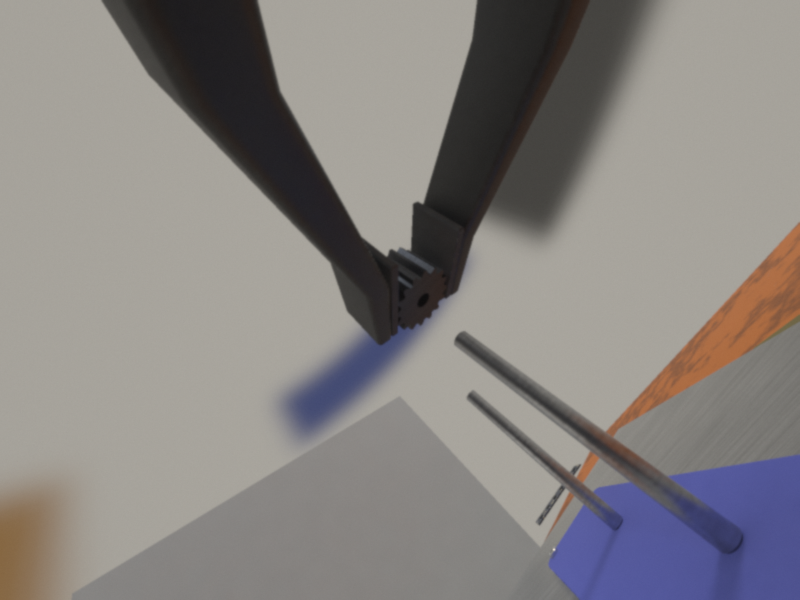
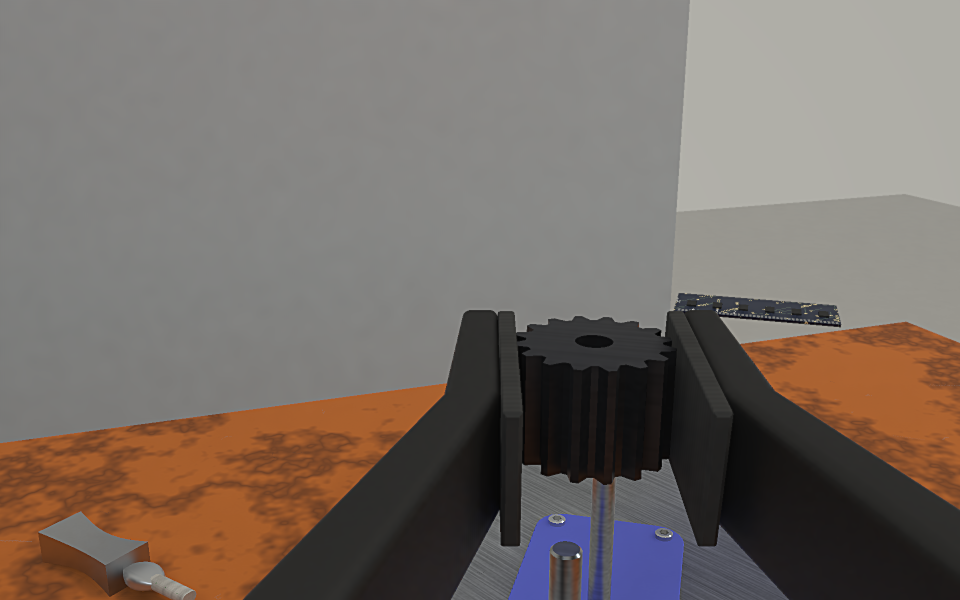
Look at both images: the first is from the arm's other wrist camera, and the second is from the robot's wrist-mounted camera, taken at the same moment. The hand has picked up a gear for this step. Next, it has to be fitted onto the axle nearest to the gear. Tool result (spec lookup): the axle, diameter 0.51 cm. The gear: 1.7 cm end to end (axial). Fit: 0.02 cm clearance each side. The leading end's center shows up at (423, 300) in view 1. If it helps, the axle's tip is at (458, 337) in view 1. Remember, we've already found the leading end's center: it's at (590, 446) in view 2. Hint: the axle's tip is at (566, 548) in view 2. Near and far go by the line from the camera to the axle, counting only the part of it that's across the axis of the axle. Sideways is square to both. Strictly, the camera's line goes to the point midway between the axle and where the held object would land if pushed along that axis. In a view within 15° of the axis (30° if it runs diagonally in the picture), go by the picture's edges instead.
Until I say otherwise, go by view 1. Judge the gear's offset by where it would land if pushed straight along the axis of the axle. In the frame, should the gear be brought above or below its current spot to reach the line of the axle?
Below
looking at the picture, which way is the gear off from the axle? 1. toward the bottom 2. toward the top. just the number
2
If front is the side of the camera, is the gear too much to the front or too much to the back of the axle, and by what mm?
Too much to the back, 1.3 mm.
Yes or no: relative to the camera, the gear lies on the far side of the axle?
Yes
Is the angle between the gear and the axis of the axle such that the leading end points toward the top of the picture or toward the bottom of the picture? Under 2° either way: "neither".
neither
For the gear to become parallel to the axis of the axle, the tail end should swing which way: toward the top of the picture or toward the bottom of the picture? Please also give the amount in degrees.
0.0°
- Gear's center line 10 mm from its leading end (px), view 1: (403, 285)
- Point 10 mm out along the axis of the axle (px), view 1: (433, 318)
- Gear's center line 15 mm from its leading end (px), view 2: (593, 351)
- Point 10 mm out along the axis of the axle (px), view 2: (568, 490)
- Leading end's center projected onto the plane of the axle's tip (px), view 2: (586, 550)
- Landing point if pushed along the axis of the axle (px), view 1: (465, 330)
